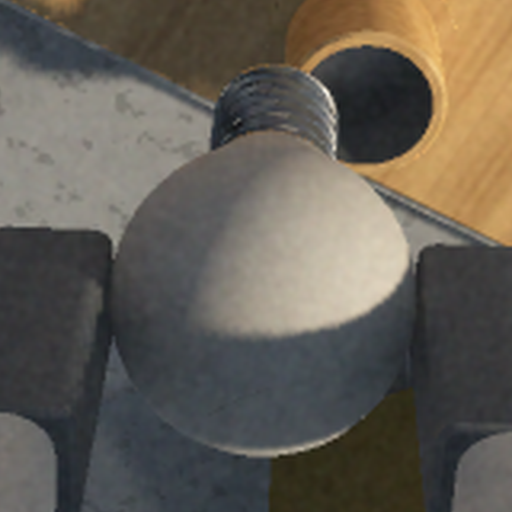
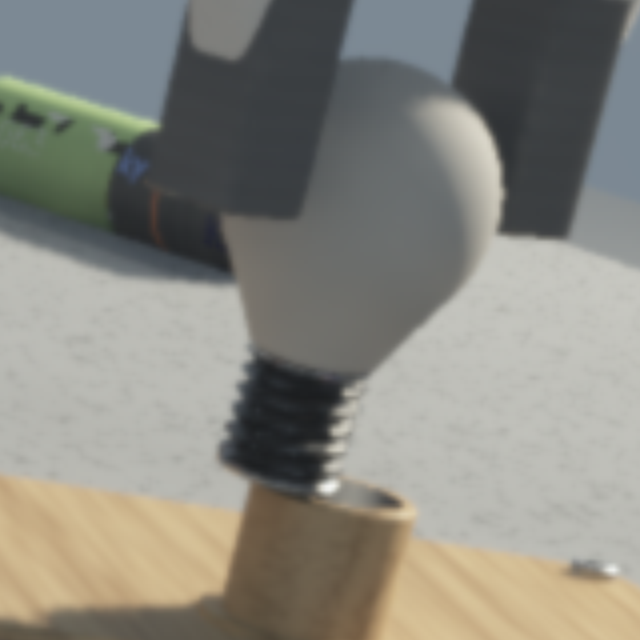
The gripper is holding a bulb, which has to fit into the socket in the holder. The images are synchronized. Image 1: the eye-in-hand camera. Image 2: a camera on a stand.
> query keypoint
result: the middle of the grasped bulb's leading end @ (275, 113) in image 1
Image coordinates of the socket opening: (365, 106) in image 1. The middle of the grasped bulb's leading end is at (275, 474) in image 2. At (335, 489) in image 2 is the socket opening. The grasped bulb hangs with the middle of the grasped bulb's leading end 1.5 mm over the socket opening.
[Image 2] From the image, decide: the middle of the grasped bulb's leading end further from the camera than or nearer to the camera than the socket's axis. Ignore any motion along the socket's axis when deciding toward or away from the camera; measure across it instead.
Nearer
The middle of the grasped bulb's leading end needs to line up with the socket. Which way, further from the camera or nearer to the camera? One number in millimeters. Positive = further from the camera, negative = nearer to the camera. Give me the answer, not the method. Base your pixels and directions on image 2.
6.5
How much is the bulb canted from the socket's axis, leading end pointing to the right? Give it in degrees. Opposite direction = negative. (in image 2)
-3
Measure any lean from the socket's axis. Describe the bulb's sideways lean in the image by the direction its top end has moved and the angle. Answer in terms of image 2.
Right, 3°
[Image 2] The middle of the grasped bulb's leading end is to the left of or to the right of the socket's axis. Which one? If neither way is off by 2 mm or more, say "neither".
Left
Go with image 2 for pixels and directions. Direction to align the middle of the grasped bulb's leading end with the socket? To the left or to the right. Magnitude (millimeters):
Right, 5.7 mm
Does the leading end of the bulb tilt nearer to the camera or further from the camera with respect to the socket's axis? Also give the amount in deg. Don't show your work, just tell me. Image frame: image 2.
Further, 4 degrees
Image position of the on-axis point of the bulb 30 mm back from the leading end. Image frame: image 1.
(261, 322)
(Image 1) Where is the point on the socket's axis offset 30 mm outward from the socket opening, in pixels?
(378, 286)
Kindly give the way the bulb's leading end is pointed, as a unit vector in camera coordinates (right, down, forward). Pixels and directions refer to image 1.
[0.03, -0.49, 0.87]
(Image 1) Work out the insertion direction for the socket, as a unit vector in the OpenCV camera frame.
[0.01, -0.41, 0.91]
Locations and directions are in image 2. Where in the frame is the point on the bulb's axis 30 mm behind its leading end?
(369, 163)
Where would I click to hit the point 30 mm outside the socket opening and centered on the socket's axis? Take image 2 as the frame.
(415, 177)
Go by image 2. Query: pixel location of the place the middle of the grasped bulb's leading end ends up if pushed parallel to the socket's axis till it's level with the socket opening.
(271, 489)
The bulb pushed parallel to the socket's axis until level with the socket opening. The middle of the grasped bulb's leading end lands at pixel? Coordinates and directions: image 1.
(276, 106)
